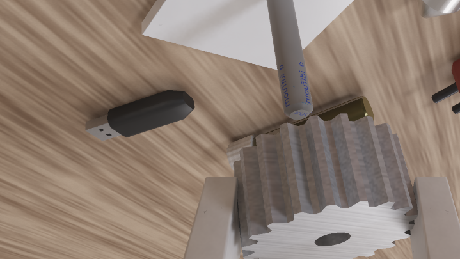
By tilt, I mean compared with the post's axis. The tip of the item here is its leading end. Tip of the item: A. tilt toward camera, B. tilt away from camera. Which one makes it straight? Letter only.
A
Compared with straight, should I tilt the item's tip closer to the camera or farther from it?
Closer to the camera.
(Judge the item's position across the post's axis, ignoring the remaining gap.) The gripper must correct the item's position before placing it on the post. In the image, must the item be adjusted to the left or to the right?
To the left
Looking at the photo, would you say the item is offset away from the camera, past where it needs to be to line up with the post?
No
